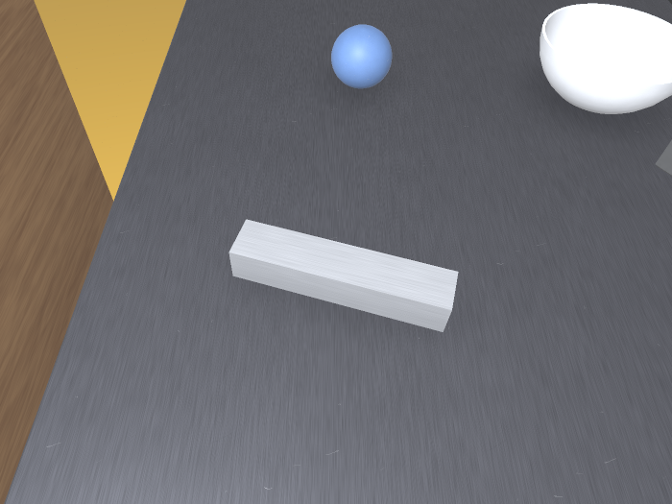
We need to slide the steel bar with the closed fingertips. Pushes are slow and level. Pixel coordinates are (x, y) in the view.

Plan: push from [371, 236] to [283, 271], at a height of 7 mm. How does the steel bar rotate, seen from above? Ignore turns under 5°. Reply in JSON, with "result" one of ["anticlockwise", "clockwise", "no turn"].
{"result": "anticlockwise"}

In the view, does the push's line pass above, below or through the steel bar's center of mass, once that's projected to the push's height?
Above it
